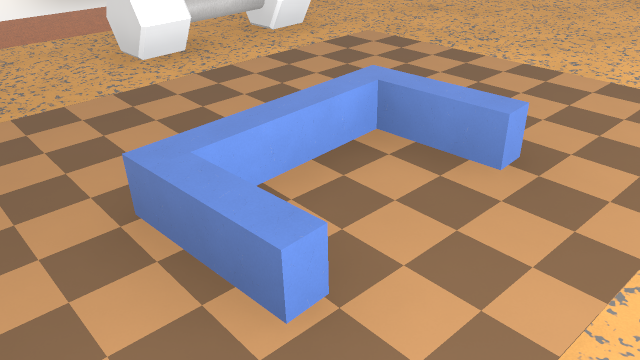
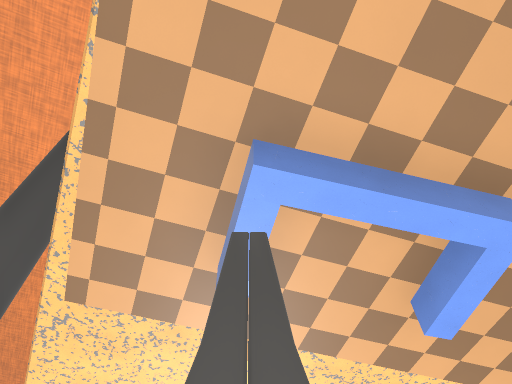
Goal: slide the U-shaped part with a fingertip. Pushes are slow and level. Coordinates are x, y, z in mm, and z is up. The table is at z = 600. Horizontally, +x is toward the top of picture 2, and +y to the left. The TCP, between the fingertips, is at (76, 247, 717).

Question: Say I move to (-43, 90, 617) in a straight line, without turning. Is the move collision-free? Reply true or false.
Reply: false
